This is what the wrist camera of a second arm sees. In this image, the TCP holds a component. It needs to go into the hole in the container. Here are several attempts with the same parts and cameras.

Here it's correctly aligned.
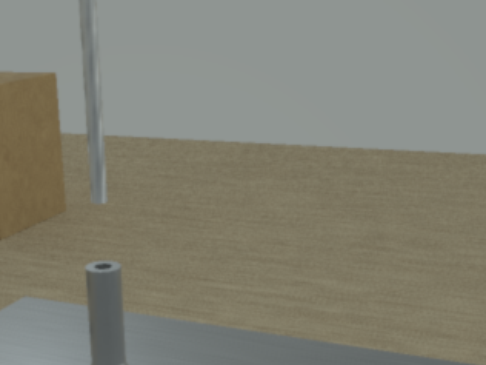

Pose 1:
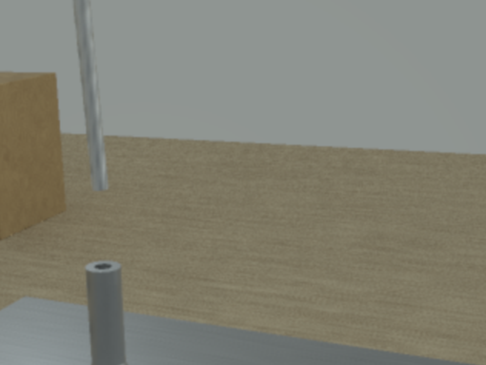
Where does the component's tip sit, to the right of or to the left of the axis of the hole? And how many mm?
Right, 0.5 mm
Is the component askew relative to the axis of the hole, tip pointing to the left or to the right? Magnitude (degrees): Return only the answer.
Right, 2°
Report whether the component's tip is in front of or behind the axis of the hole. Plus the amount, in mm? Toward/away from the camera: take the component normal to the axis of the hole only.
Behind, 0.9 mm
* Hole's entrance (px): (103, 266)
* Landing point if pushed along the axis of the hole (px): (104, 265)

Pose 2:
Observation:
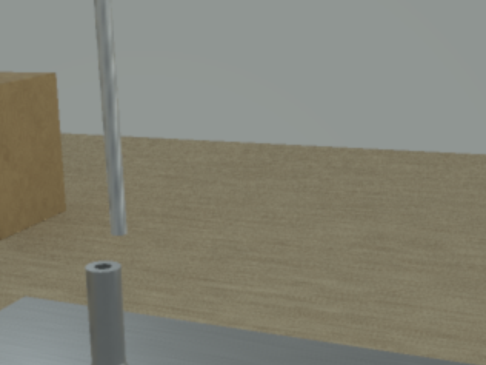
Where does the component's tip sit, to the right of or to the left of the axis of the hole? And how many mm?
Right, 5.3 mm
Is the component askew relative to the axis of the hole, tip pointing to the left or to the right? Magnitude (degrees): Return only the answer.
Right, 1°
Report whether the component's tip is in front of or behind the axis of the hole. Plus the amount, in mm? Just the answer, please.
In front, 1.3 mm
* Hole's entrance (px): (103, 266)
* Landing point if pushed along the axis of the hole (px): (120, 266)

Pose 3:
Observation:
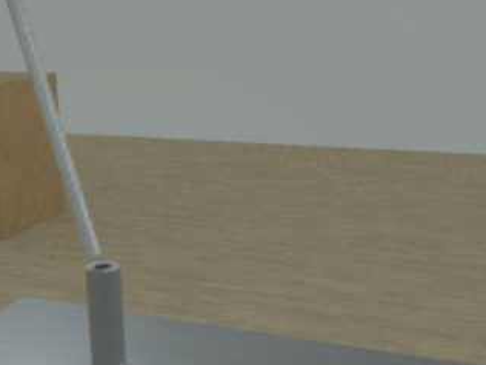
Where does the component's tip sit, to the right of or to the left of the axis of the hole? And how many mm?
Left, 2.5 mm
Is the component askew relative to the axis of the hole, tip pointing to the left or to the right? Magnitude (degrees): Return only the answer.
Right, 14°
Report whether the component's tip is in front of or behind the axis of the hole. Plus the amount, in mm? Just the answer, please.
Behind, 1.6 mm
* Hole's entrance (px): (103, 266)
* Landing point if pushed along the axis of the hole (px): (94, 265)

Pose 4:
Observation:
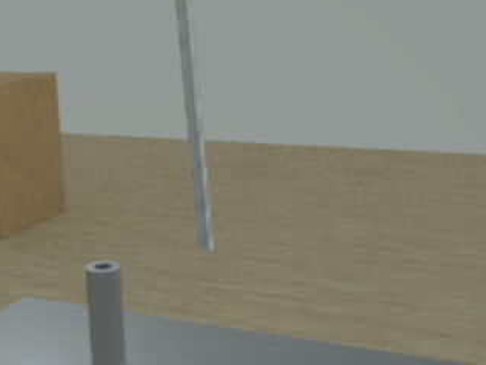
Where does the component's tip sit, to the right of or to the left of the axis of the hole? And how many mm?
Right, 31.9 mm
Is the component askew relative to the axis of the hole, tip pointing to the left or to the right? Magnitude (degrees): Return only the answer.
Right, 4°
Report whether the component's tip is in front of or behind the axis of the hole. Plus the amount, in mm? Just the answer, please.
Behind, 13.3 mm
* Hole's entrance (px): (103, 266)
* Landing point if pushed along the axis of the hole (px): (206, 249)

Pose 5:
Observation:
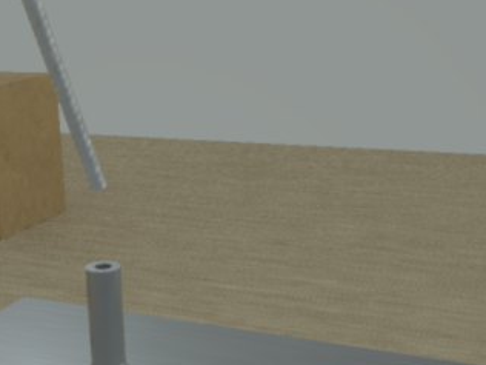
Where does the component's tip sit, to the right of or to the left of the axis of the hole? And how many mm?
Right, 0.1 mm
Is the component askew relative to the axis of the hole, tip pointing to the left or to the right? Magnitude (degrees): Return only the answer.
Right, 15°
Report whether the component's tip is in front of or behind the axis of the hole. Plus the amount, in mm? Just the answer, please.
Behind, 1.7 mm
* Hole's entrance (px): (103, 266)
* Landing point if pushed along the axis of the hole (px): (103, 264)

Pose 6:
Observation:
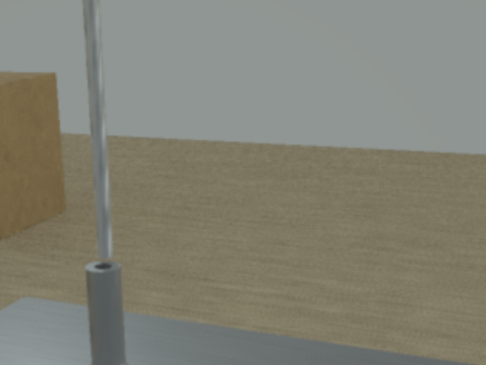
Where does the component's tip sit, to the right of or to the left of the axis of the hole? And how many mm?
Right, 1.0 mm
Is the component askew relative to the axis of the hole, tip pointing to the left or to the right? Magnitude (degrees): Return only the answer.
0°
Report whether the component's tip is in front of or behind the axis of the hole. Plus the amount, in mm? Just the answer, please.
Behind, 8.6 mm
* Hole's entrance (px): (103, 266)
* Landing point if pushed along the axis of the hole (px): (105, 257)

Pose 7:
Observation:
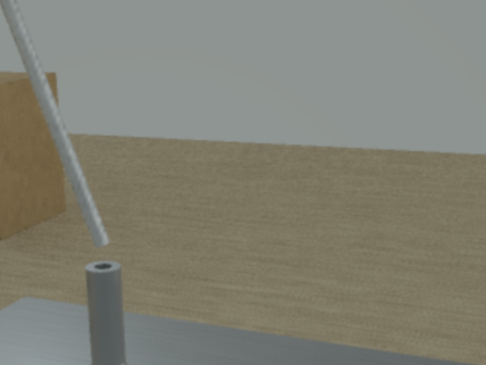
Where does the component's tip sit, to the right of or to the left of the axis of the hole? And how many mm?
Right, 0.2 mm
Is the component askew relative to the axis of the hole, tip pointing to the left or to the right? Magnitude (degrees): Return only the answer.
Right, 18°
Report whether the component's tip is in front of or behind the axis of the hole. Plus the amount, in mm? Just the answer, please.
Behind, 1.2 mm
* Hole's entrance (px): (103, 266)
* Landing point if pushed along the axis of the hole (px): (103, 265)
